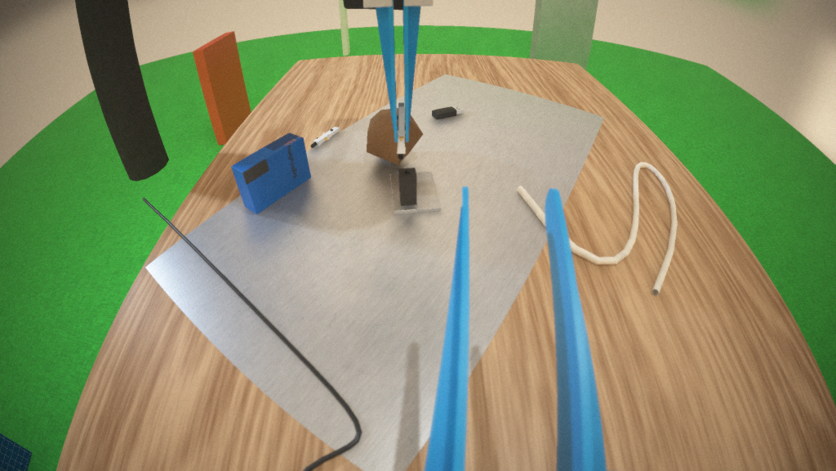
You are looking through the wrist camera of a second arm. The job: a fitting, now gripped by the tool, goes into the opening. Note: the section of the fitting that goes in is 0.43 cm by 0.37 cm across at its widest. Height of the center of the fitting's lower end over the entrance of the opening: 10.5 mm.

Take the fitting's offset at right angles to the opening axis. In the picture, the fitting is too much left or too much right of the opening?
Too much left
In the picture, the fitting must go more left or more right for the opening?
More right
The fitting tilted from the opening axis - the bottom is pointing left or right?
Left
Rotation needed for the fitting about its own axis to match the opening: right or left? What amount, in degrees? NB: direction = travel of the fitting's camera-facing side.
Can't tell exactly from this view: somewhere between 7° left and 70° right. I'd look again from closer, or from another side.
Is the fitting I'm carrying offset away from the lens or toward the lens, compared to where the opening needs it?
It's offset away from the lens.
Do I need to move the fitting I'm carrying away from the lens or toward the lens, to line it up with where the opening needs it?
I need to move it toward the lens.
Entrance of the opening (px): [407, 172]
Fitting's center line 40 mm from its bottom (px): [401, 112]
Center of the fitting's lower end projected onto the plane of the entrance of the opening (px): [401, 169]
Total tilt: 3°
